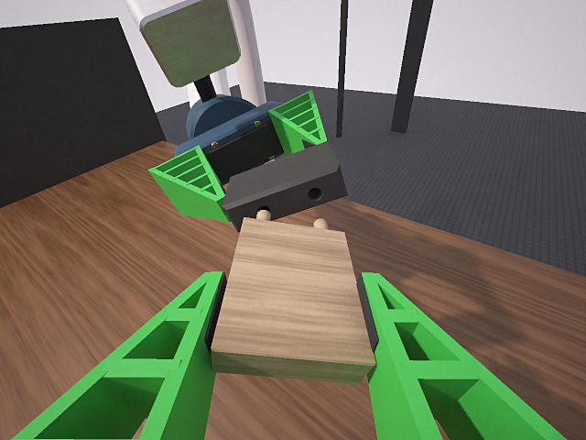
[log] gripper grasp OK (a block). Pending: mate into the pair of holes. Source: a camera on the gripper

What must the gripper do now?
Swing the block's rear end 4 deg right and 2 deg towards the camera, pivoting on its leading end. Turn it 31 deg counterclockwise, as seen from its rear end. Shift the block 0.7 mm left and 2.4 mm towards the camera. Then guide it straight in.

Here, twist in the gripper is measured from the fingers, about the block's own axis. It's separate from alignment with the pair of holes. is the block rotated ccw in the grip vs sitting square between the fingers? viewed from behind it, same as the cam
no

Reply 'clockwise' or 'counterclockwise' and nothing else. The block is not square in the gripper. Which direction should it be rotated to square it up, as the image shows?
counterclockwise

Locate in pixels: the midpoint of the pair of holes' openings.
(289, 203)

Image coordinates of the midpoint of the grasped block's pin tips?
(292, 218)

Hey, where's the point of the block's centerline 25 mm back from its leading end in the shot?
(292, 263)

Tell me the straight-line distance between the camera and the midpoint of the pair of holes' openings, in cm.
11.5 cm

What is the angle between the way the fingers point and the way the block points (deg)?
0

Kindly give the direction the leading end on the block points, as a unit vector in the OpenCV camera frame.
[0.00, -0.61, 0.79]

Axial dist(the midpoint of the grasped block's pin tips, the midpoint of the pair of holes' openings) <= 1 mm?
no

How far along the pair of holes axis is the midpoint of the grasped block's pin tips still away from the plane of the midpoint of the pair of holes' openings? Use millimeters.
8.7 mm

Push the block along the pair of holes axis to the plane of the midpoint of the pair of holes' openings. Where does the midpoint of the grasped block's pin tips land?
(291, 207)
